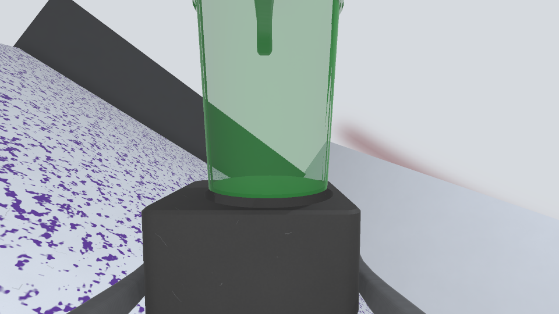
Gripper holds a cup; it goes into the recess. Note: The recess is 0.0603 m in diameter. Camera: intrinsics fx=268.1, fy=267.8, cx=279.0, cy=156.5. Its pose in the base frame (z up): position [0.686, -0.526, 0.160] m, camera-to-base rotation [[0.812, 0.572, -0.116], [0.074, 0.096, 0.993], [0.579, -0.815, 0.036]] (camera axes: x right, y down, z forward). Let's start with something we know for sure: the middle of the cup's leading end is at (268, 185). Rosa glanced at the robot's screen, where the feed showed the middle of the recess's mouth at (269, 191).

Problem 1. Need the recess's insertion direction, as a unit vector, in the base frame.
[0.56, 0.17, -0.81]
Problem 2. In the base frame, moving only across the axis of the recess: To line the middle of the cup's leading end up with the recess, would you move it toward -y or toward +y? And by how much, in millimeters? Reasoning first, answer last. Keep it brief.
Move to the right ≈ 0.3 mm, along [0.81, 0.11, 0.58]
Move further from the camera ≈ 11.5 mm, along [-0.19, 0.98, 0.07]
y: 0.3 × 0.11 + 11.5 × 0.98 = 11.3 mm
So: +y, 11.3 mm
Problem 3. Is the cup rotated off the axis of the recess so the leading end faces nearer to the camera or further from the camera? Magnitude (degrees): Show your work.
If it were straight, the cup would be seen about 80° from end-on
It's seen about 80° from end-on
Its rear end leans 80 - 80 = 0°
So: 0°
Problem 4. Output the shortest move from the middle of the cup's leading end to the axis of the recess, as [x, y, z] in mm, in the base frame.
[-1.9, 11.3, 1.0]
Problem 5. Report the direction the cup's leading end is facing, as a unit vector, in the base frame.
[0.56, 0.16, -0.81]
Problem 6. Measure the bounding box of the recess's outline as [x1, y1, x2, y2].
[204, 181, 333, 207]
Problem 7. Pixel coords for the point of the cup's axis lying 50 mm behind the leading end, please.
(268, 67)
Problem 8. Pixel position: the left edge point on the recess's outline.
(205, 191)
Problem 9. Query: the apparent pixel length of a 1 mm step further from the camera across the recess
0.4
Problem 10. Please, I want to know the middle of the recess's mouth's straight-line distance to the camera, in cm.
12.9 cm
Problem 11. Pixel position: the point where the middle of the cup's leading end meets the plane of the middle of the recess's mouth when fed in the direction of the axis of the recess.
(268, 196)
